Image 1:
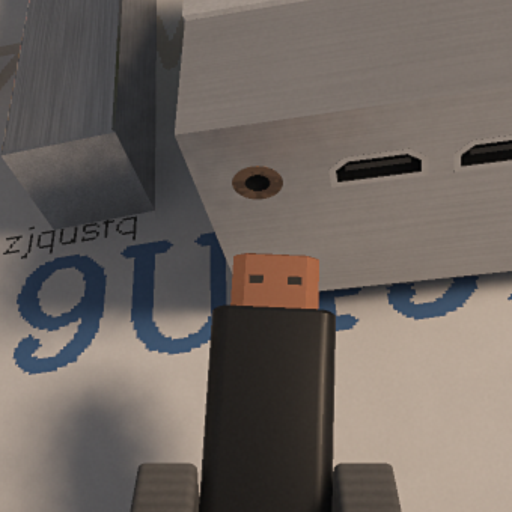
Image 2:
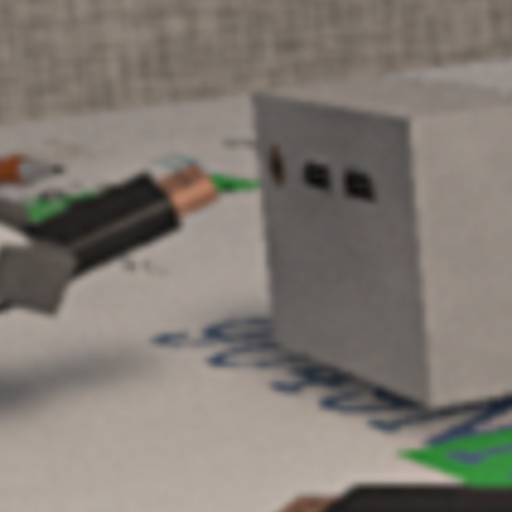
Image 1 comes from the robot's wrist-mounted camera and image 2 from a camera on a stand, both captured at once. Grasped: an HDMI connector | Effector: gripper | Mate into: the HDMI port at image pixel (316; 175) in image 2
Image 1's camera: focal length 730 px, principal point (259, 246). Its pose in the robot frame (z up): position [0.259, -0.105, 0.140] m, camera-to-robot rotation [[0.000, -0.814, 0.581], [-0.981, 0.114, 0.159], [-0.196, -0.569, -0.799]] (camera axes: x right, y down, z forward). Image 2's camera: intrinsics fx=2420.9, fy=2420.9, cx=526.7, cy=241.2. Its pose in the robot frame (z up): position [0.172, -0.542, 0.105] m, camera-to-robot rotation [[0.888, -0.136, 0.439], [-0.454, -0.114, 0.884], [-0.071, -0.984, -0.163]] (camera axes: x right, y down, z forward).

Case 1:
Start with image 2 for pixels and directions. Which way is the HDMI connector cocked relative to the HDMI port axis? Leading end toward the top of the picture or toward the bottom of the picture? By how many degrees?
up, 17°

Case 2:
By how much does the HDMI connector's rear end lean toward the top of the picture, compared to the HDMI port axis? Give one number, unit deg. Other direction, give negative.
-17

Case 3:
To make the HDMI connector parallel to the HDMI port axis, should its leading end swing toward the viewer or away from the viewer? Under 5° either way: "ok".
away

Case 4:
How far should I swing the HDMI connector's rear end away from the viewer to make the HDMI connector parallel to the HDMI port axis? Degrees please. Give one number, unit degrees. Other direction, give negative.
-9

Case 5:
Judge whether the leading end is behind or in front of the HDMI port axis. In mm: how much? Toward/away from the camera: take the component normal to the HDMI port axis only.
behind, 18.0 mm

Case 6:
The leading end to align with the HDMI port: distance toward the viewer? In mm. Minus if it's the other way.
18.0

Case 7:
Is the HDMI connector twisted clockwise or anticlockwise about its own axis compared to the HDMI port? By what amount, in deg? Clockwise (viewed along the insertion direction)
clockwise, 11°

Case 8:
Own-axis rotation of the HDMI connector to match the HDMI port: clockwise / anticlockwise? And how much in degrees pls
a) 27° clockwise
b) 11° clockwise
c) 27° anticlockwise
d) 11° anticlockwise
d
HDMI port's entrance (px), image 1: (378, 167)
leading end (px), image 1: (276, 257)
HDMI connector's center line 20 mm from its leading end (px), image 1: (271, 381)
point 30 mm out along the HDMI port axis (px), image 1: (397, 319)
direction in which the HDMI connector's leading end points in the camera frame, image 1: [0.05, -0.96, 0.27]
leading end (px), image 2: (206, 179)
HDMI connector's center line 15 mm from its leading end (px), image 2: (137, 211)
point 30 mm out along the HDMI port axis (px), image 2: (168, 195)
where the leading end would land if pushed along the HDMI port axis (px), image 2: (282, 169)
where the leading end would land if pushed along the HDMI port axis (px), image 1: (275, 182)

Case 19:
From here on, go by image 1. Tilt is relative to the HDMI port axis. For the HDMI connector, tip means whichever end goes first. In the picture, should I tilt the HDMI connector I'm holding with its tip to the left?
Yes

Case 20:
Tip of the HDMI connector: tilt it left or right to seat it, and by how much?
Left by 5°

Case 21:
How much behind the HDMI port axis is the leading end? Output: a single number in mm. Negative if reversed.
1.7

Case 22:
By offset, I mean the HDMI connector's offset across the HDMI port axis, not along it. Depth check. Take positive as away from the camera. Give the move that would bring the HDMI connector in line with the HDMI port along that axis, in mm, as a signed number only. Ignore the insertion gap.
-1.7
